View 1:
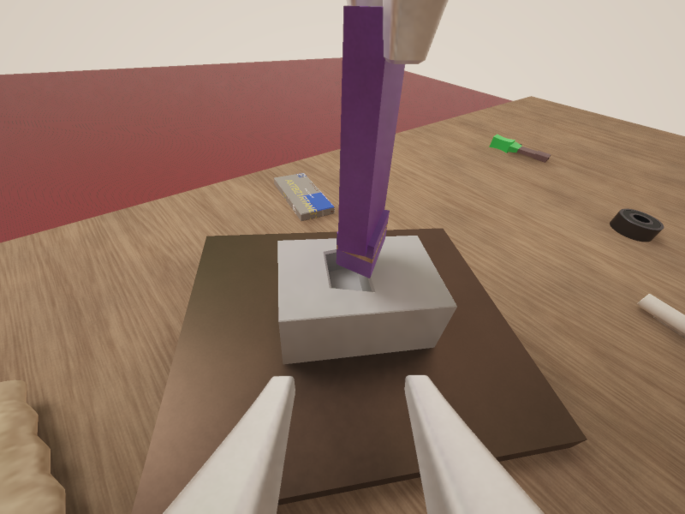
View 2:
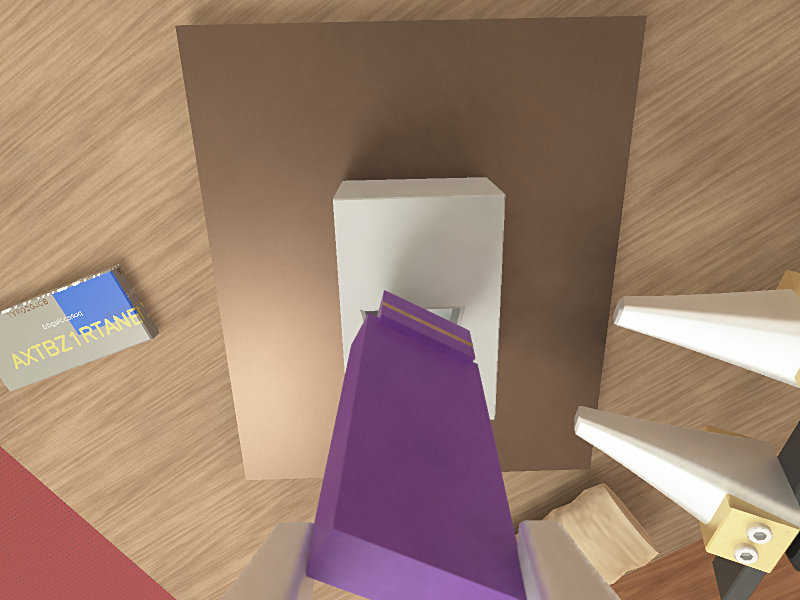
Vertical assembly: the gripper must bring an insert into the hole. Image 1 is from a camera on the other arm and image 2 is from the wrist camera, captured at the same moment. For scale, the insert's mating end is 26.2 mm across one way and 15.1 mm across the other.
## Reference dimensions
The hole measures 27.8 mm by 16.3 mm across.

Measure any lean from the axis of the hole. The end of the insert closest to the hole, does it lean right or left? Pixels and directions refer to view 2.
It leans right.

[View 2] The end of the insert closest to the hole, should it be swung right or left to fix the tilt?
It should be swung left.

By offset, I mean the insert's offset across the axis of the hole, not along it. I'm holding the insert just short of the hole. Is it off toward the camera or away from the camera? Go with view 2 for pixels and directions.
It's off toward the camera.

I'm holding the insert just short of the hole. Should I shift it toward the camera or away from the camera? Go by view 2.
I should shift it away from the camera.

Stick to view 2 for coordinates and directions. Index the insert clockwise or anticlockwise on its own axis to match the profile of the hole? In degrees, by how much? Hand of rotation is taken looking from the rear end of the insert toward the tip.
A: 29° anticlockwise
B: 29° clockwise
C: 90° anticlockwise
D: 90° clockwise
A

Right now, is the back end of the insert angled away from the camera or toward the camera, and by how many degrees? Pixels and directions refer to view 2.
Away from the camera, 3 degrees
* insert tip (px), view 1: x=360, y=254
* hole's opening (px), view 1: x=346, y=267
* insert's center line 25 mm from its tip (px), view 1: x=365, y=203
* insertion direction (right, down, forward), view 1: [-0.09, 0.74, 0.67]
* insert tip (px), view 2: x=414, y=330
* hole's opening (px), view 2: x=413, y=336
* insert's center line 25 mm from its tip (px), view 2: x=415, y=380
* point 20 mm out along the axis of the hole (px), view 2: x=416, y=369
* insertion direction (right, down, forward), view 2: [-0.02, -0.36, 0.93]
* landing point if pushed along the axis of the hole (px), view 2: x=413, y=320
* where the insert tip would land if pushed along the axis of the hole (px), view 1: x=358, y=267

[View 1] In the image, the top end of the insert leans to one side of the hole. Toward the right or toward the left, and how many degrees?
Toward the left, 3°

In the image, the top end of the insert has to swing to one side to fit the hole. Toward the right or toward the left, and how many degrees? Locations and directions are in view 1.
Toward the right, 3°

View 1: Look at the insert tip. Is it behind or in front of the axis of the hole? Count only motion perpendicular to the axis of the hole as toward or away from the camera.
behind

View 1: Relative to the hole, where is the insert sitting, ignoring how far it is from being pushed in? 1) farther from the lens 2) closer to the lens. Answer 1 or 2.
1

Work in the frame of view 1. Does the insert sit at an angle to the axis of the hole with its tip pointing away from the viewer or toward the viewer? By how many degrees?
1° toward
